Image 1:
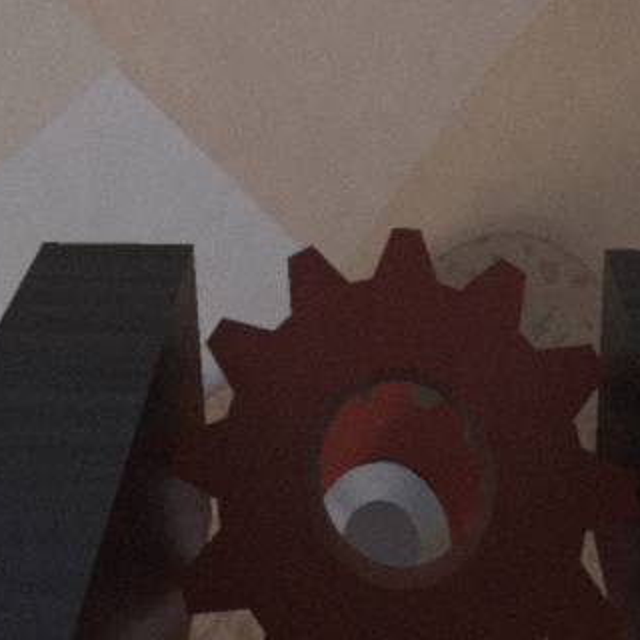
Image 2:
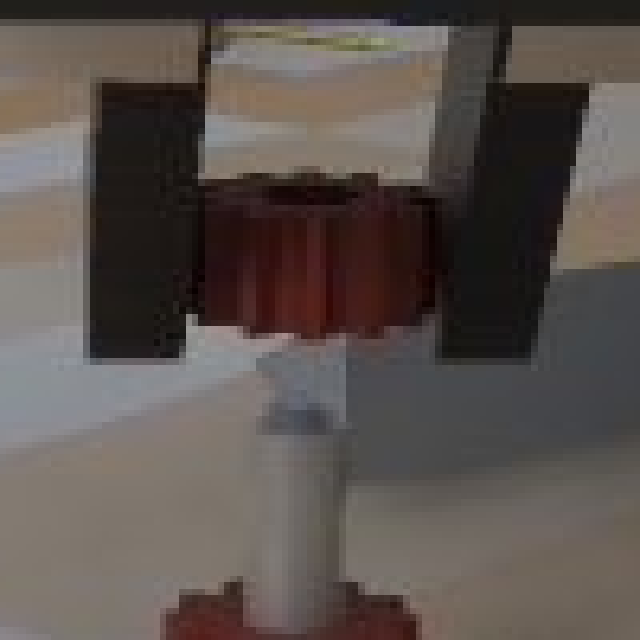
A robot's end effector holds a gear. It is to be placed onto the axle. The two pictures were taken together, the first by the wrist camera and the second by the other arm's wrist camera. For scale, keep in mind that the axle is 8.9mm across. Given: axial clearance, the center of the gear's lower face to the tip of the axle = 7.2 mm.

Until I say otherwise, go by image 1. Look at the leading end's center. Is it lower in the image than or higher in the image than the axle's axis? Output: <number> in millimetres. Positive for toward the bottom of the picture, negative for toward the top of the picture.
-4
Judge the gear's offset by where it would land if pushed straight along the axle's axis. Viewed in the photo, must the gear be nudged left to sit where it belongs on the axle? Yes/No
Yes
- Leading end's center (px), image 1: (399, 470)
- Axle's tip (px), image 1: (380, 546)
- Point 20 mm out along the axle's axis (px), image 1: (373, 581)
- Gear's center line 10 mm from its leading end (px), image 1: (399, 473)
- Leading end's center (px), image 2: (308, 310)
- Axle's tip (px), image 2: (296, 401)
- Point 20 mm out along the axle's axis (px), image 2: (302, 180)
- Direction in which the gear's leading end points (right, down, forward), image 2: [-0.03, 1.00, 0.08]
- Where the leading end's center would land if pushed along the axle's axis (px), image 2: (306, 389)
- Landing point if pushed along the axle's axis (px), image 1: (399, 468)
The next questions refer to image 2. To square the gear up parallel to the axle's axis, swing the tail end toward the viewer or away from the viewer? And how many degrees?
0.0 degrees
